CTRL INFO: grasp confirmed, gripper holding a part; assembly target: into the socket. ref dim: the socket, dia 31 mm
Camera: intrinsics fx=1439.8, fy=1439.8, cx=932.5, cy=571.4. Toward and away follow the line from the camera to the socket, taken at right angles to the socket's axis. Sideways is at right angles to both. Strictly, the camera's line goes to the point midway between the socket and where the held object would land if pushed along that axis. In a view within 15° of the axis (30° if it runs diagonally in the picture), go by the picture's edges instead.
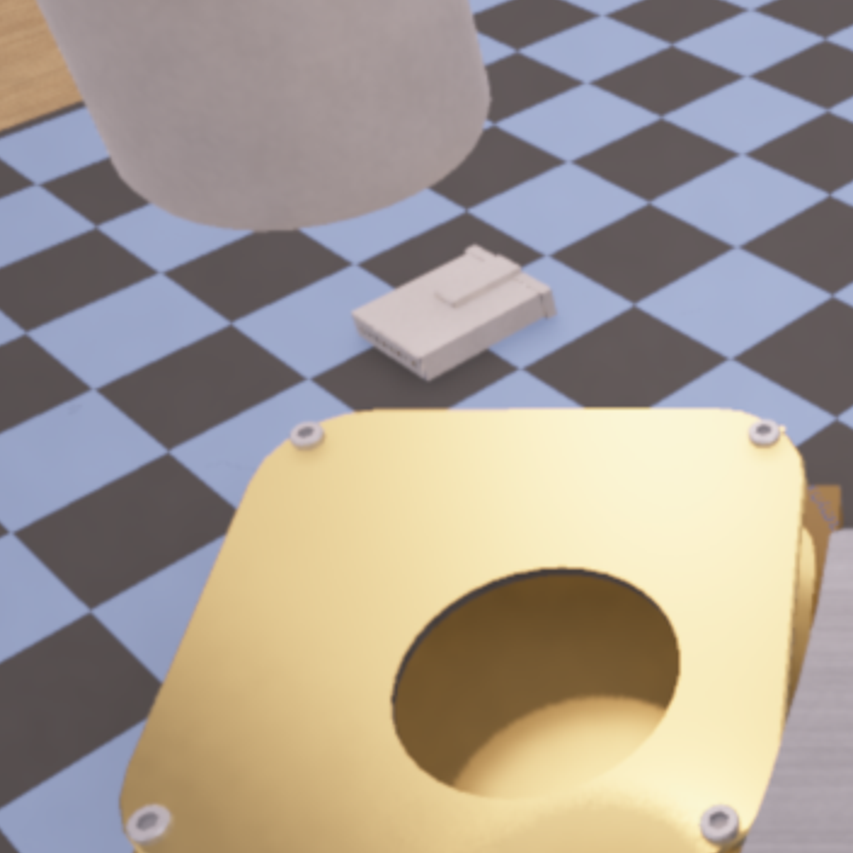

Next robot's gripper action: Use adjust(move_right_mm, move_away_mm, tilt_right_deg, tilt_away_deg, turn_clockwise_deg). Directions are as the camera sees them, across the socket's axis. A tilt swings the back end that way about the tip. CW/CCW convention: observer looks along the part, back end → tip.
adjust(1.5, -5.2, -2, -1, 0)
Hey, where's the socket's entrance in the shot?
[537, 675]
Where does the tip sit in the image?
[310, 130]
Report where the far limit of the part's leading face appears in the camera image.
[281, 51]
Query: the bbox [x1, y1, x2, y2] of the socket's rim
[391, 567, 681, 798]
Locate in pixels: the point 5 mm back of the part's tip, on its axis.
[289, 69]
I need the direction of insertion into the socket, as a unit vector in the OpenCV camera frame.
[0.01, 0.65, 0.76]
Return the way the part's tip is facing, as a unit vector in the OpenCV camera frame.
[-0.01, 0.66, 0.75]
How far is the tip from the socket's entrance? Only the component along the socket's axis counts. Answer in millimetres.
64.5 mm
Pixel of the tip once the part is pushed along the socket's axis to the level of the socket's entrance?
[511, 646]
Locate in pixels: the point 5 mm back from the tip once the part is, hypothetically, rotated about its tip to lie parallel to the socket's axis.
[287, 70]
